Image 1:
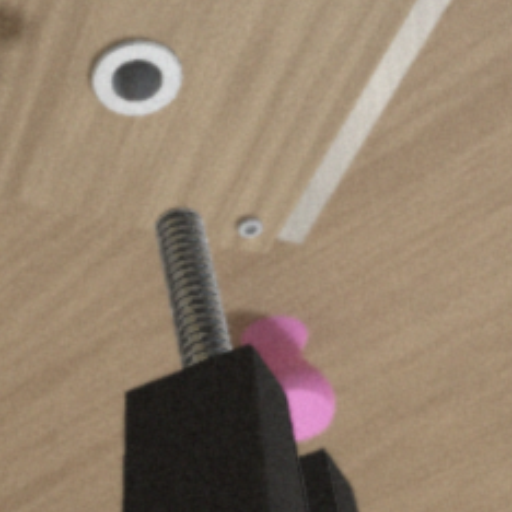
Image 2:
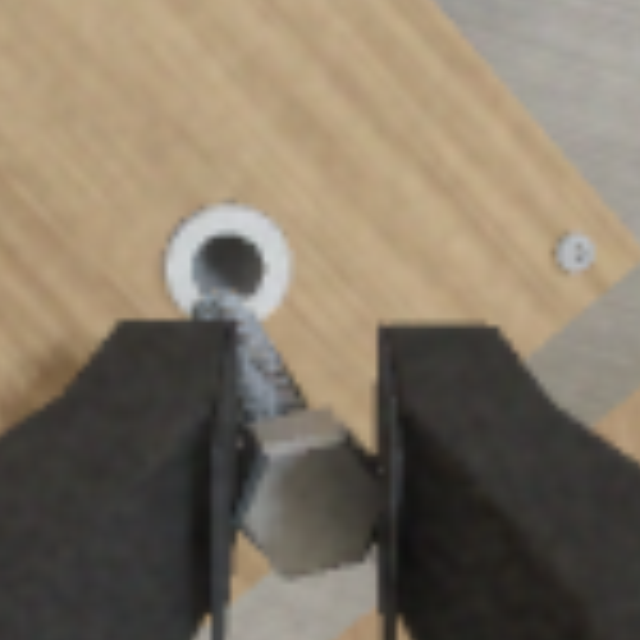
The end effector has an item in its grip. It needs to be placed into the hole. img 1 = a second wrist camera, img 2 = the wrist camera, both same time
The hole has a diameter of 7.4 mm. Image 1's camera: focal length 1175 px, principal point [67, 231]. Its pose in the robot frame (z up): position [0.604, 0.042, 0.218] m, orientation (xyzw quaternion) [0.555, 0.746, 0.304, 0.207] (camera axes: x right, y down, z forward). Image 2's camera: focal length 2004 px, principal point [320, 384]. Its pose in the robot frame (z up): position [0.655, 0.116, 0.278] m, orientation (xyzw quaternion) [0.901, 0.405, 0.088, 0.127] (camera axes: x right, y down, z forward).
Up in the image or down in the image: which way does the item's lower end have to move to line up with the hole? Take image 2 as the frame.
Down
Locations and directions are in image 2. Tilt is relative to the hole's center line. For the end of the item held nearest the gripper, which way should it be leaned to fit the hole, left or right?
left
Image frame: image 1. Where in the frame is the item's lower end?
[178, 221]
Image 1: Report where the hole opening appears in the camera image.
[137, 80]
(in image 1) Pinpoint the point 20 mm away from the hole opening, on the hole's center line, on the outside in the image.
[148, 172]
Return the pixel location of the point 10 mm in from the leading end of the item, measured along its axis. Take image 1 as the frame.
[191, 287]
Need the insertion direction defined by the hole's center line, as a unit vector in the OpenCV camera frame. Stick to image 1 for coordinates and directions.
[-0.03, -0.68, 0.73]
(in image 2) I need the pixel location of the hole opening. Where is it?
[227, 269]
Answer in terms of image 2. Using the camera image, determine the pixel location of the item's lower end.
[220, 323]
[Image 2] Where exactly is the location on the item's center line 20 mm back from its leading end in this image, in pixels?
[257, 394]
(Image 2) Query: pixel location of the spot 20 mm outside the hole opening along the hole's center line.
[230, 323]
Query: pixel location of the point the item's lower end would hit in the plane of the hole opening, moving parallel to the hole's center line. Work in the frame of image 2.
[217, 234]
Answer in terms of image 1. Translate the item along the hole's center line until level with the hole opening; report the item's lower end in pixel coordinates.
[155, 64]
